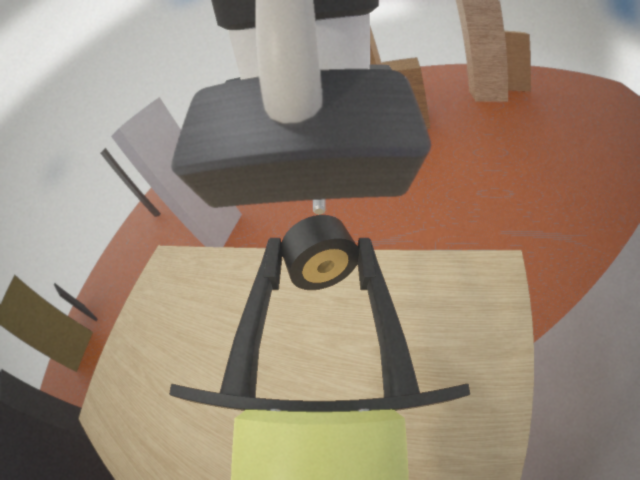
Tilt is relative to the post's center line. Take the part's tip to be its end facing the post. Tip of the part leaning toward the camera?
No
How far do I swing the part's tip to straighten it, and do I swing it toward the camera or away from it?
9°, toward the camera
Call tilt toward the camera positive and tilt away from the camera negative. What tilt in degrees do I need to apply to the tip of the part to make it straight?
+9°
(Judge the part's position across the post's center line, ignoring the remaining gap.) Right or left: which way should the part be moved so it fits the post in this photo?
right
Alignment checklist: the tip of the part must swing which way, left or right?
right
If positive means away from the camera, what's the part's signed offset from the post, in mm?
+1.7 mm
